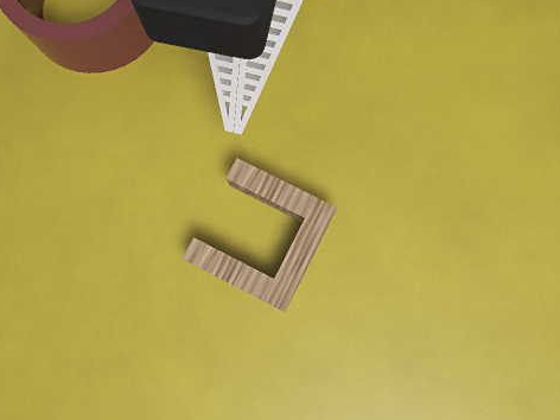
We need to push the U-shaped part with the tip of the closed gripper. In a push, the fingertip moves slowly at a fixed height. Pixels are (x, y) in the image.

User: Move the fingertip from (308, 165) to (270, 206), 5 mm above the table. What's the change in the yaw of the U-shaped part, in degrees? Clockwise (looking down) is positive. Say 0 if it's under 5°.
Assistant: -12
